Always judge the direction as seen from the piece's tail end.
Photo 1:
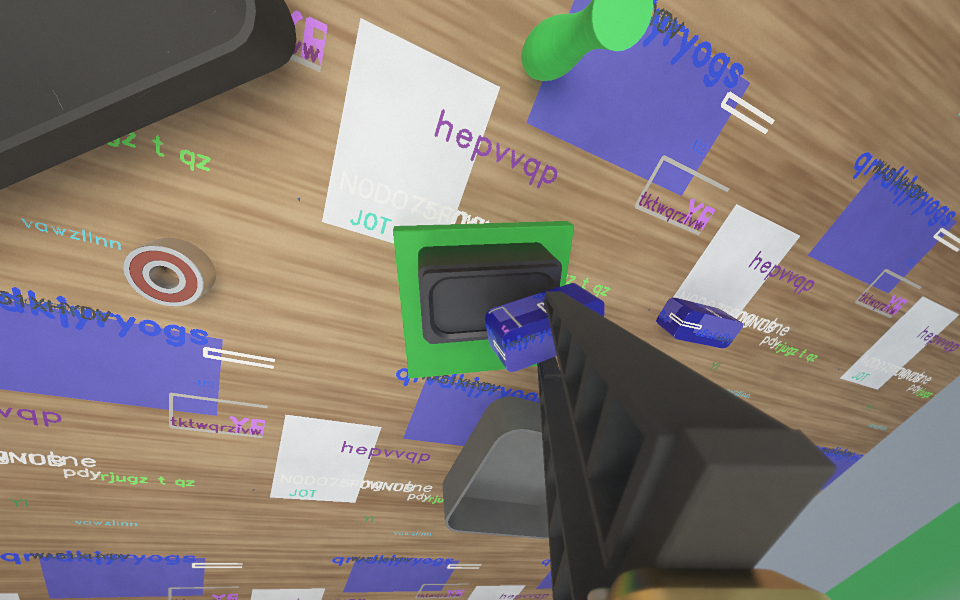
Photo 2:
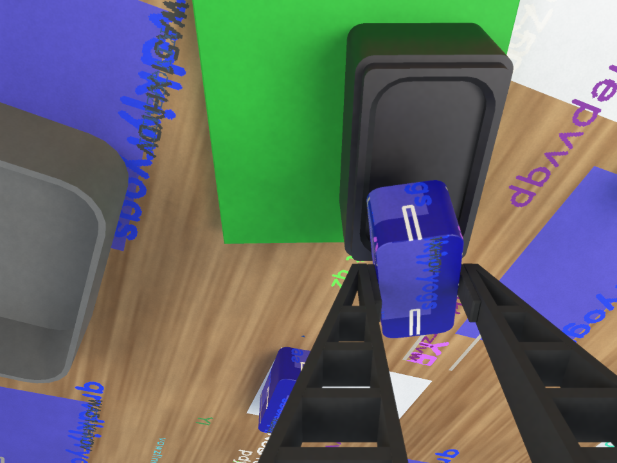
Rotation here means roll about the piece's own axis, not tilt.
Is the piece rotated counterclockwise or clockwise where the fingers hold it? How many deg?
9 deg counterclockwise
